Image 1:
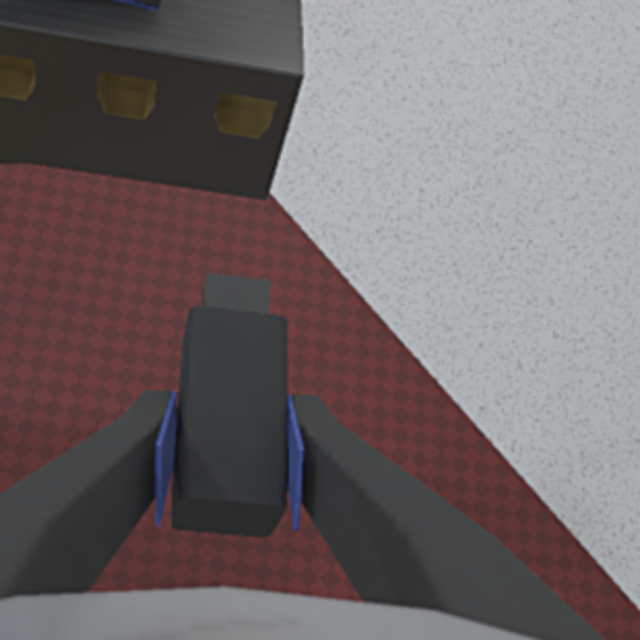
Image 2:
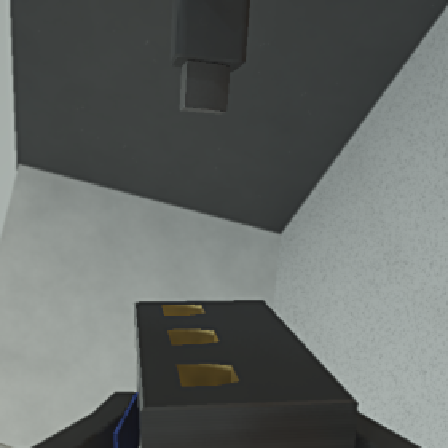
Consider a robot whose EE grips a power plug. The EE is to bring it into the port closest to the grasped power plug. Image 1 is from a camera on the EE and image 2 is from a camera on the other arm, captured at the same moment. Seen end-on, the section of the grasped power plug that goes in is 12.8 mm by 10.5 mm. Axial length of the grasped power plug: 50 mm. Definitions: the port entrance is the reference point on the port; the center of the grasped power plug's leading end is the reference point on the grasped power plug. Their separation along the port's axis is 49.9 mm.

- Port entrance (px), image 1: (243, 116)
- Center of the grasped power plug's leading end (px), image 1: (234, 291)
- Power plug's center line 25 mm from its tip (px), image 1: (231, 395)
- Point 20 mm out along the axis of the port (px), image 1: (242, 174)
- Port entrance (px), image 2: (183, 309)
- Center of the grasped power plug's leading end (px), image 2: (203, 110)
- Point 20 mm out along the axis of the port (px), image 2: (182, 234)
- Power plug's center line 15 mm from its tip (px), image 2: (207, 42)
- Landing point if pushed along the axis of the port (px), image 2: (202, 309)
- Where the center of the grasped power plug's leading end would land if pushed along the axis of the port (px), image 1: (238, 134)

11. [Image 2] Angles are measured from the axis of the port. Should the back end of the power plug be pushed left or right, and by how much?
Left, 3.9°

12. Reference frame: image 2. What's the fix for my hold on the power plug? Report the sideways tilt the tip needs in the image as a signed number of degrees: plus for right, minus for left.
3.9°

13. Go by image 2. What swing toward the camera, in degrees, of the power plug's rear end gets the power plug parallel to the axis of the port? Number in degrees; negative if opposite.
0.8

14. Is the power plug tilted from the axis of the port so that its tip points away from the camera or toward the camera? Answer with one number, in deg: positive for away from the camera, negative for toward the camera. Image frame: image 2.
-0.8

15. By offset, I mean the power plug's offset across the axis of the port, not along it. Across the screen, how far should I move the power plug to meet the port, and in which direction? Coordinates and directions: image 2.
5.4 mm to the left

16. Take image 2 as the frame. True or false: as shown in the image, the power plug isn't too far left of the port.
True

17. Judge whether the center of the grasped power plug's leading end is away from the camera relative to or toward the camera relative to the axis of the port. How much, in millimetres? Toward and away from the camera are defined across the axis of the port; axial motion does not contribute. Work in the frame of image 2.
0.4 mm away

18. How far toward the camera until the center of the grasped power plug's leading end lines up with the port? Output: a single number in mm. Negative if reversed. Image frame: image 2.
0.4
